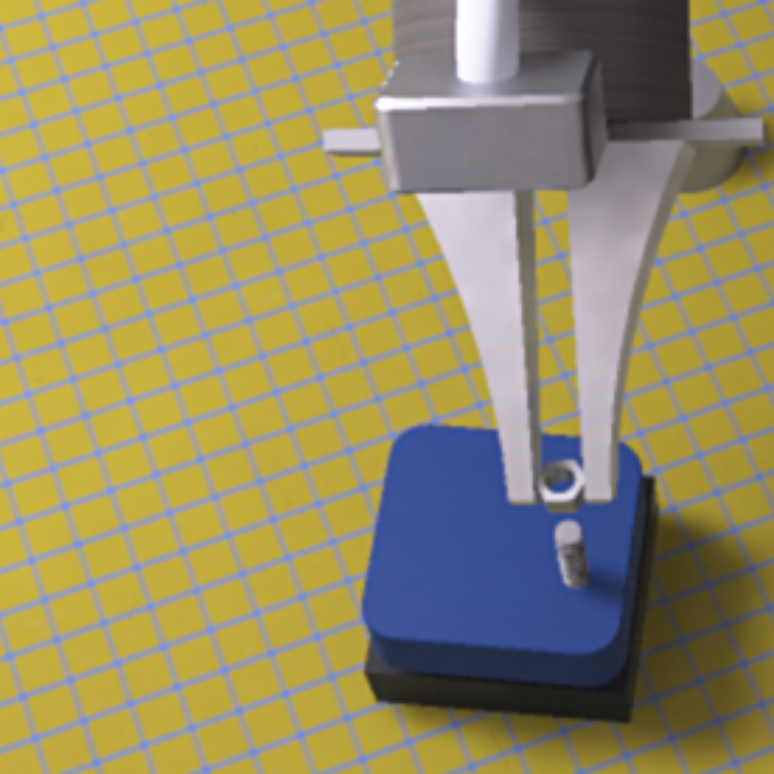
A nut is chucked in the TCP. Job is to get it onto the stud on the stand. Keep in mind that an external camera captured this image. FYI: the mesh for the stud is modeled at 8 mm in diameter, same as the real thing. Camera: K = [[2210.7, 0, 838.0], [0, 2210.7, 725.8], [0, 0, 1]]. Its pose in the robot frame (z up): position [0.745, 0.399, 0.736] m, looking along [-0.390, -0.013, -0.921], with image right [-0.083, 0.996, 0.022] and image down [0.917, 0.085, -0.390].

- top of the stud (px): (568, 532)
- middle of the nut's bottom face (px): (564, 493)
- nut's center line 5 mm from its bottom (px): (561, 483)
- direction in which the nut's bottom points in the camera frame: [0.07, 0.45, 0.89]
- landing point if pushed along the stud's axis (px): (571, 533)
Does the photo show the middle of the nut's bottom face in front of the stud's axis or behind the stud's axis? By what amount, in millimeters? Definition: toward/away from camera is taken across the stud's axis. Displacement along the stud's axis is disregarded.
0.6 mm in front
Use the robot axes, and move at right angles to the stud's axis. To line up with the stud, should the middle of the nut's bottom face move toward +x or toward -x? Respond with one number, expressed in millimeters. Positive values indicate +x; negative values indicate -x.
-0.3
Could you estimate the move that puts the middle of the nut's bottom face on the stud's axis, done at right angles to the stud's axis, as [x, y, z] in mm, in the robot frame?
[-0.3, -1.1, 0.0]
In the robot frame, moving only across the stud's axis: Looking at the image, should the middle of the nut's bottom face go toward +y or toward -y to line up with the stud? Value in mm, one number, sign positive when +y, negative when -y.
-1.1
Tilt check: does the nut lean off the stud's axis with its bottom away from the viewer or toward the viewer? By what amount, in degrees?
Can't tell exactly from this view: somewhere between 17° toward and 12° away. I'd look again from closer, or from another side.
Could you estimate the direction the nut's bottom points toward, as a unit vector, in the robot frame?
[0.06, 0.09, -0.99]
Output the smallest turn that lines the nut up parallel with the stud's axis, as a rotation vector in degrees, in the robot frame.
[-5, 4, 0]
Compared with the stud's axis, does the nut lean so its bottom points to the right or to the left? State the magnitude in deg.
Unclear from this view: probably between 2° left and 26° right. I'd look again from closer, or from another side.
